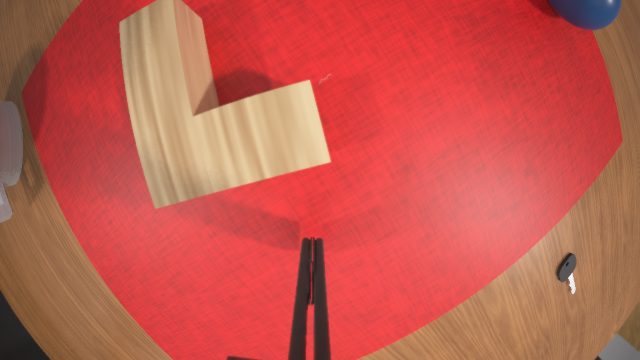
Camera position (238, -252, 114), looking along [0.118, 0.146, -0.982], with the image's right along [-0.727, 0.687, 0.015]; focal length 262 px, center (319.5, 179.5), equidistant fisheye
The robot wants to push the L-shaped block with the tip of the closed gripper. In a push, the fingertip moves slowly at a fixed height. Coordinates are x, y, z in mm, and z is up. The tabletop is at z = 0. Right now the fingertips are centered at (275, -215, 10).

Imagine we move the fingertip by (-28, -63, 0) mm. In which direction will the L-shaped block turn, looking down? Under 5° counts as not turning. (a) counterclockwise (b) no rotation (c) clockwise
a

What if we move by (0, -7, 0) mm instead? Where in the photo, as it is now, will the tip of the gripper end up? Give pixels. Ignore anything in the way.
(300, 242)
